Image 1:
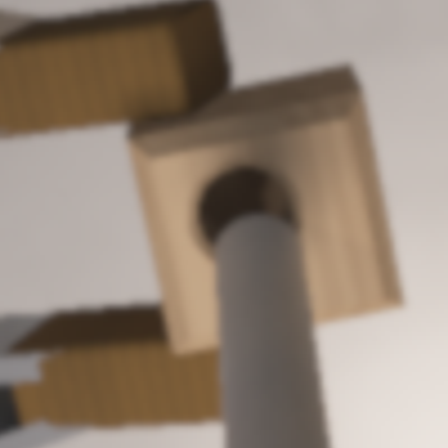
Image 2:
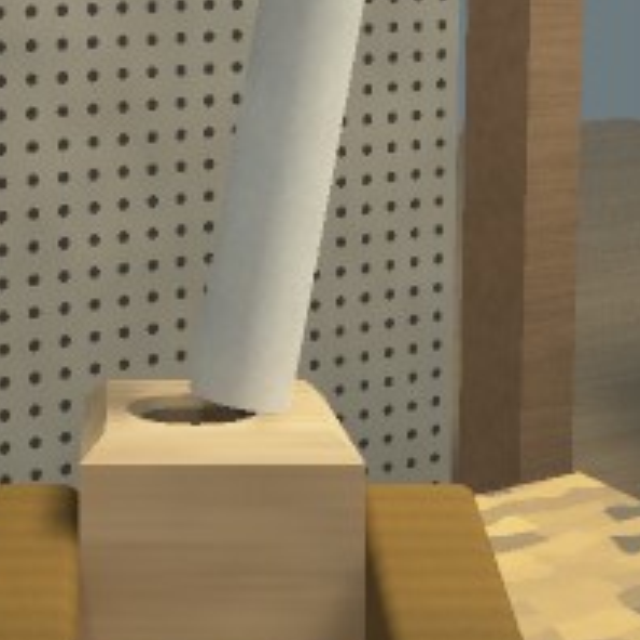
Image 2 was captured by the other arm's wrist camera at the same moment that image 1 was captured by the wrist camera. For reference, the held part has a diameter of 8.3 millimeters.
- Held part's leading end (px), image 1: (259, 256)
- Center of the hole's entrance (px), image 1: (245, 215)
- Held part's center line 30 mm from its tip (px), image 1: (275, 422)
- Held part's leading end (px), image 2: (239, 396)
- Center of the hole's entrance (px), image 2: (191, 408)
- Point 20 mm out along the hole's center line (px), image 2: (191, 158)
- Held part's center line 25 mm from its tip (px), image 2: (294, 90)
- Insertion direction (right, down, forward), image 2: [0.00, 1.00, 0.00]
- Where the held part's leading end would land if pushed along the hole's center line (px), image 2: (239, 407)
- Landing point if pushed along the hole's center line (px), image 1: (258, 253)

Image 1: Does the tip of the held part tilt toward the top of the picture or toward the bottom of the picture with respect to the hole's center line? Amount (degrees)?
Up, 10 degrees

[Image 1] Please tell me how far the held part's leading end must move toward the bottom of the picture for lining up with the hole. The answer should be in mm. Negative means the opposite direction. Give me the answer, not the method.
-4

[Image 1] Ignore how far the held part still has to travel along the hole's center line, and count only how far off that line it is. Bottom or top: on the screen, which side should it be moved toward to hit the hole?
top

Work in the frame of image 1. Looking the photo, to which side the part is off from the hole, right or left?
Right

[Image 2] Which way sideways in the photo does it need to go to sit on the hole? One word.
left

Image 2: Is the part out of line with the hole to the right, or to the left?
right
